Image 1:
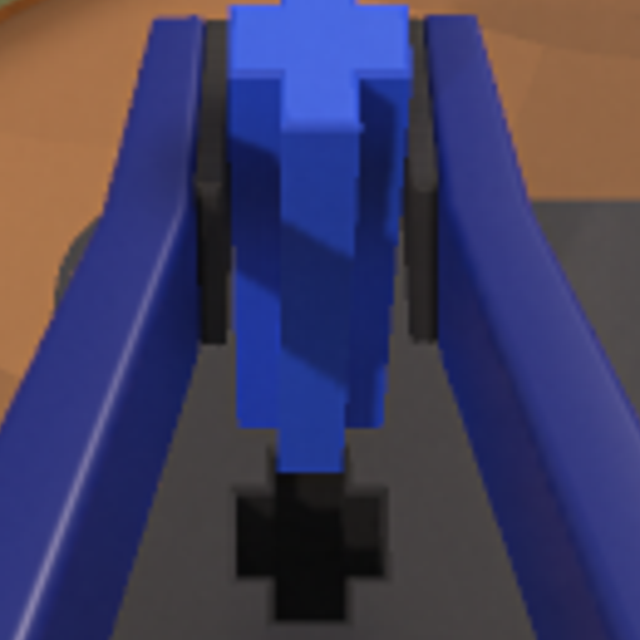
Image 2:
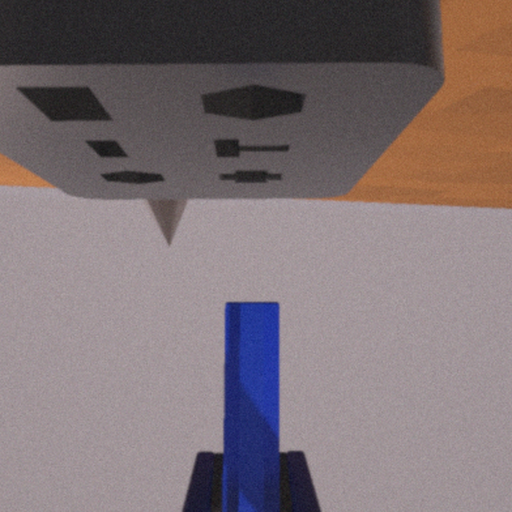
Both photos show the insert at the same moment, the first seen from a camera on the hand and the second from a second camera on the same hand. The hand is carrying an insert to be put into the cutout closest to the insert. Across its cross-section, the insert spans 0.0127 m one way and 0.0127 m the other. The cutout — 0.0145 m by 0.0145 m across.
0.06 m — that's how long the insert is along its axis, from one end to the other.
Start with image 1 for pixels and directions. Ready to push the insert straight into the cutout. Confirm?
No. Shift the insert 0.9 mm closer to the camera. Then slide it straight in.
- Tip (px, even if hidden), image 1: (309, 396)
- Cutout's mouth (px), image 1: (309, 533)
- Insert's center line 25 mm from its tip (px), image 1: (313, 267)
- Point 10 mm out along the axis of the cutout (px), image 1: (309, 494)
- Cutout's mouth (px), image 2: (251, 177)
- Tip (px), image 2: (252, 301)
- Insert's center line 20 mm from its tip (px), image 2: (251, 388)
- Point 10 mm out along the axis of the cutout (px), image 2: (251, 217)
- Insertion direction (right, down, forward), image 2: [0.00, -0.99, 0.16]
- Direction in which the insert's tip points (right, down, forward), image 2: [0.01, -0.99, 0.16]
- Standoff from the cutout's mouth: 30.2 mm
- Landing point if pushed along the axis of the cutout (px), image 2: (251, 177)
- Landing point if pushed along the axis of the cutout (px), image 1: (309, 523)
